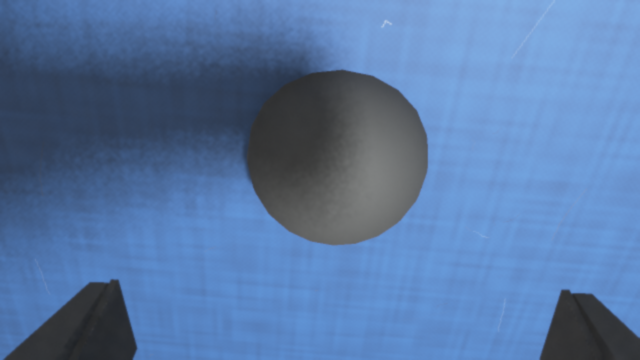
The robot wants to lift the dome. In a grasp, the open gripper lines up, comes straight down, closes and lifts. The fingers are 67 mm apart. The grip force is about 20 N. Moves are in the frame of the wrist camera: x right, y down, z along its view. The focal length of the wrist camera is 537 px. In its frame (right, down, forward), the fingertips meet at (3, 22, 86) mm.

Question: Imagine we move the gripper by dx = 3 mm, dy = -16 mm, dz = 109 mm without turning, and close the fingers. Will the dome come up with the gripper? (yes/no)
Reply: no

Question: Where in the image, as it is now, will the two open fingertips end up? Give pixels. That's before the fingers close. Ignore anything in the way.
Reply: (242, 196) and (428, 199)

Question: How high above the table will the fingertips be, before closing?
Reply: 30 mm

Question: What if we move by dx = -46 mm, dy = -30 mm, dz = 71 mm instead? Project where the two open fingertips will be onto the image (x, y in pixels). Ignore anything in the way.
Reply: (56, 152) and (284, 155)

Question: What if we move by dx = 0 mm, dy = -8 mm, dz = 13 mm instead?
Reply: (151, 254) and (515, 262)
